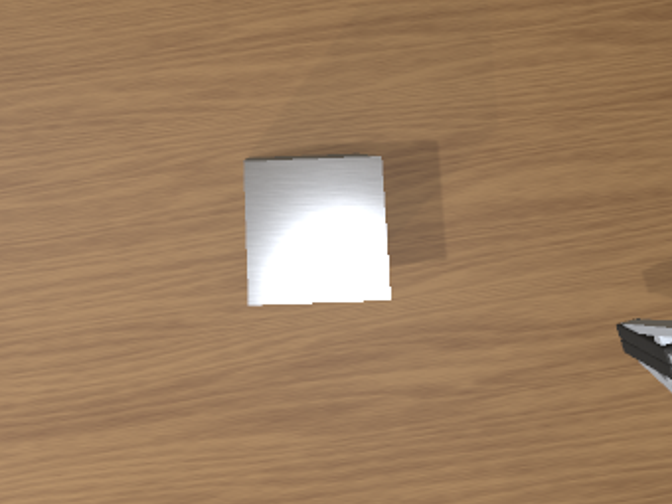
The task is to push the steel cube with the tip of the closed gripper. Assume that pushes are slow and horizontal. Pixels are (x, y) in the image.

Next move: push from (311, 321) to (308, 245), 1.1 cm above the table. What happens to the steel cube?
It slides along with almost no turn.
